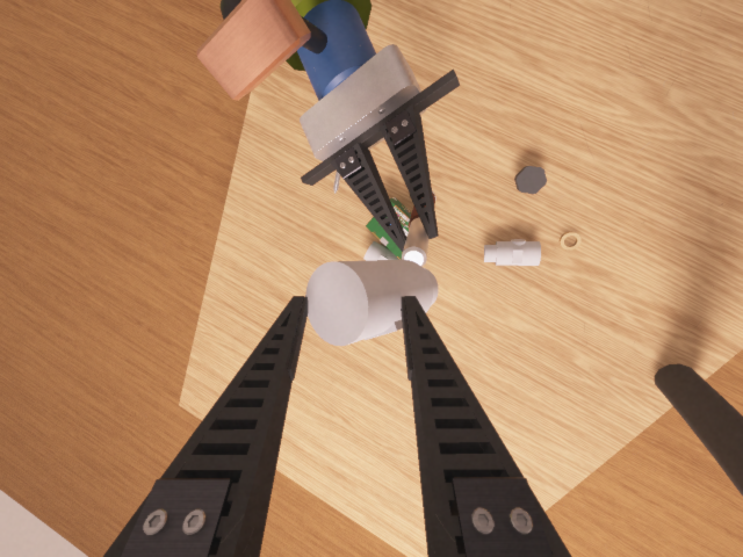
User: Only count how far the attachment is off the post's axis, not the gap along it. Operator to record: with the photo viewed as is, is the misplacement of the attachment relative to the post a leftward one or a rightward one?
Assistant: Rightward
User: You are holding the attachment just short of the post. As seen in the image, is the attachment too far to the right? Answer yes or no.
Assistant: Yes
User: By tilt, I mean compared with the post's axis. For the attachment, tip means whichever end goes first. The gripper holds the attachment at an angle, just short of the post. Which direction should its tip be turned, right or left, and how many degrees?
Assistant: Left, 27 degrees
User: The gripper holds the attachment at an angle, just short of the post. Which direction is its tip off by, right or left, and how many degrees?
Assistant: Right, 27 degrees
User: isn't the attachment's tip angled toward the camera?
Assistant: no
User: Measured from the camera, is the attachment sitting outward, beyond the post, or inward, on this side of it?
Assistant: Outward
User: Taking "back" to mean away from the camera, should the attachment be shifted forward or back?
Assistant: forward
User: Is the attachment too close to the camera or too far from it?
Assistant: Too far
